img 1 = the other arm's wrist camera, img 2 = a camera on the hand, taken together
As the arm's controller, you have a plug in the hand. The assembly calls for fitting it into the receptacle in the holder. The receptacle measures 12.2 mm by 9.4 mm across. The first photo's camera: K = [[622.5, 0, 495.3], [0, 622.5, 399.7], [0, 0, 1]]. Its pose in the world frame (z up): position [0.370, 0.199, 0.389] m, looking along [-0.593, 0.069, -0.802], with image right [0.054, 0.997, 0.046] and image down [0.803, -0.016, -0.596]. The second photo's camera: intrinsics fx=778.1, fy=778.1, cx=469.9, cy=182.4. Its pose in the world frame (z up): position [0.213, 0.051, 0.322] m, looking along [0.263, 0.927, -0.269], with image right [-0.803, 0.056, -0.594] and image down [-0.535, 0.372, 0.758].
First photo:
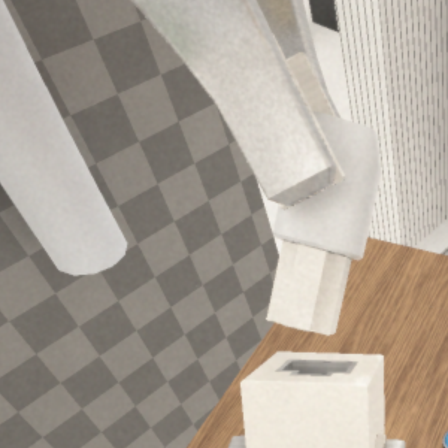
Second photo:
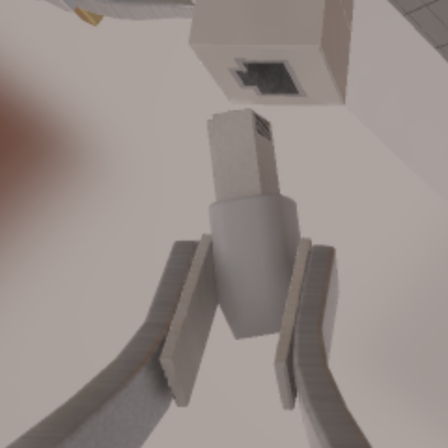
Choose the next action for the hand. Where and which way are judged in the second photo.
Tilt the plug's back end 14° to the left and 9° nearer to the camera, pivoting on its tip. Shift the plug 4.2 mm to the right. Then guide it straight in.
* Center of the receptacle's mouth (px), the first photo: (318, 366)
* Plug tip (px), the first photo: (301, 327)
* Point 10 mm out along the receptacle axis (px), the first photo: (315, 316)
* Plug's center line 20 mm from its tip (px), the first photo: (324, 222)
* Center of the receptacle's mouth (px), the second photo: (272, 78)
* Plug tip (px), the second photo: (242, 117)
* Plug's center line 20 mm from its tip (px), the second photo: (256, 230)
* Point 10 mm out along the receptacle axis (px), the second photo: (265, 129)
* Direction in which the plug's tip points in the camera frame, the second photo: [-0.16, -0.98, 0.13]
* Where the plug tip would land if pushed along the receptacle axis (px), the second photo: (248, 73)
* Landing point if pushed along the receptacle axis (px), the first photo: (304, 371)

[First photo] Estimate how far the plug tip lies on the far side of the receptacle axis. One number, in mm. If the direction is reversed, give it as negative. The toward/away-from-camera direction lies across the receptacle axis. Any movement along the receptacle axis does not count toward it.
-3.2

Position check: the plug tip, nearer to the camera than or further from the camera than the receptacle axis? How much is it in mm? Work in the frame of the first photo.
3.2 mm nearer
